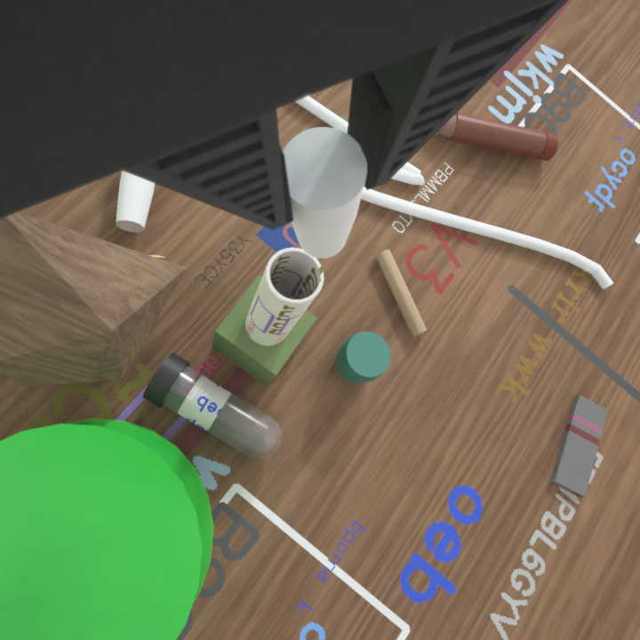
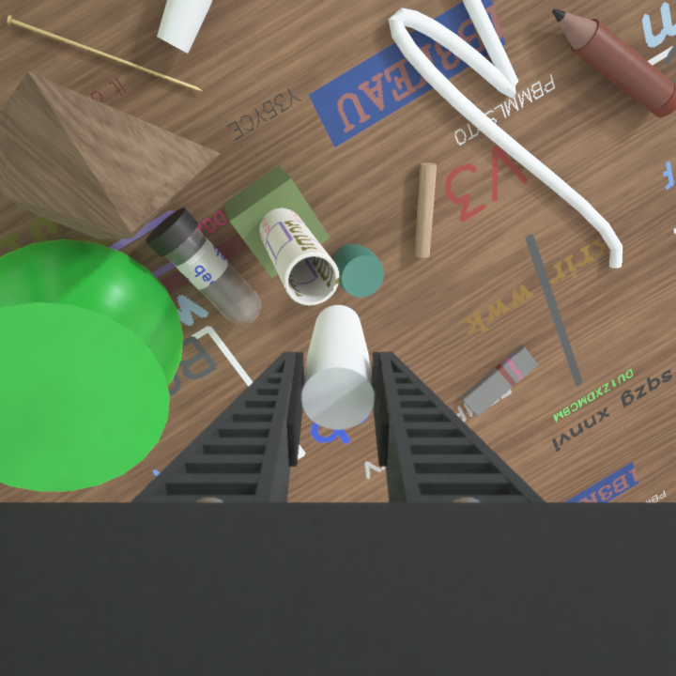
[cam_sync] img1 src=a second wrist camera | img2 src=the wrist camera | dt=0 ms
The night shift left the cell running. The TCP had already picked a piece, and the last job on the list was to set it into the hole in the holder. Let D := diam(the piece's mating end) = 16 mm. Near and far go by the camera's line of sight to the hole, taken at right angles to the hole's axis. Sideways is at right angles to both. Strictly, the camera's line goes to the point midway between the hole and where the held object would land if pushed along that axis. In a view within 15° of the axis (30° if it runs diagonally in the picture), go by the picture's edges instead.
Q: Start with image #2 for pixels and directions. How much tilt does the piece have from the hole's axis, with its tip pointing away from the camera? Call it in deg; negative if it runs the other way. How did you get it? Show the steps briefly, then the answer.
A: Tip at [337, 325]
30 mm back along its center line: [337, 377]
If it were straight, that would be at [368, 375]
The difference has a component of 12.1 px towards the camera
At about 3.35 px/mm, that's 12.1 / 3.35 = 3.6 mm
Its back end leans asin(3.6 / 30) = 7° that way, so its tip points away from the camera
=> 7
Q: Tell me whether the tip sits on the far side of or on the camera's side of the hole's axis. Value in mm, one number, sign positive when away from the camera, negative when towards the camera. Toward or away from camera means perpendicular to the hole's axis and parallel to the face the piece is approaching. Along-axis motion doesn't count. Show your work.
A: Image #2: tip at [337, 325], hole at [312, 279]
Image #1: tip at [322, 234], hole at [295, 275]
Let g be the gap along the axis, d the offset away from image #2's camera, and s the offset to the right in image #2
s ≈ -0.7 mm
In image #2 it looks 15.4 mm out along the axis: 0.4 g + 0.92 d = 15.4
In image #1 it looks 12.9 mm out along the axis: 0.38 g - 0.17 d + 0.91 s = 12.9
Solving: g = 36.1 mm, d = 1.0 mm
=> 1.0
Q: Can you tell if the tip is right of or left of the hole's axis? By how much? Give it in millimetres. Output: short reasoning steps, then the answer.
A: Tip at [337, 325], hole at [312, 279]
Gap along the axis ≈ 35.9 mm
Pushed straight in, it lands at [312, 283]
Its miss has a component of 1.9 px left
Scale that way ≈ 2.87 px/mm
Offset = 1.9 / 2.87 = 0.7 mm
=> 0.7 mm left
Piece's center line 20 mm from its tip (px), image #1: [322, 206]
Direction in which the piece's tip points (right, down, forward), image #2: [0.00, -0.44, 0.90]
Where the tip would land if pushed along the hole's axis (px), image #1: [296, 278]
